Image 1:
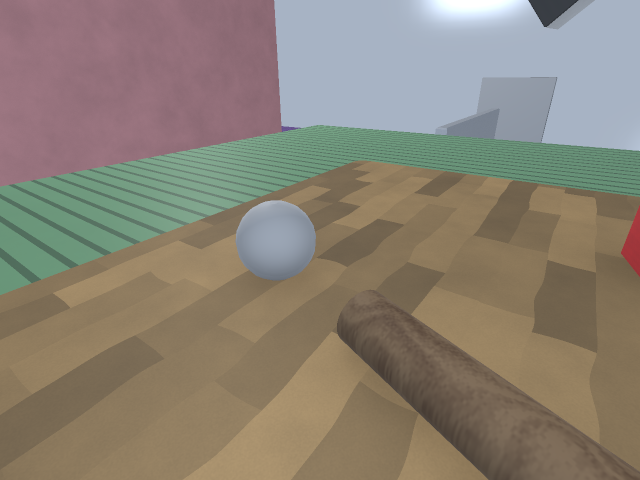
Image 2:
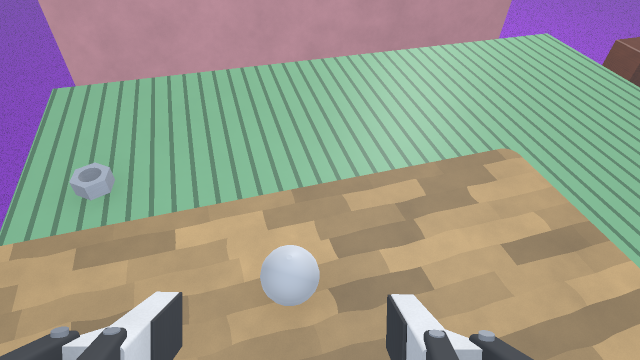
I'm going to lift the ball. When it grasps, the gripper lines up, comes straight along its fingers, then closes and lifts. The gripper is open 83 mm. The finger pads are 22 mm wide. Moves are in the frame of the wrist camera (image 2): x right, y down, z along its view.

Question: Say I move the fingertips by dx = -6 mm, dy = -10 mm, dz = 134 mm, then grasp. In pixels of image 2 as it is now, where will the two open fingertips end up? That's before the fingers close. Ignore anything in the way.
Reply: (236, 242) and (347, 243)

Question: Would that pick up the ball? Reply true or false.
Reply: false
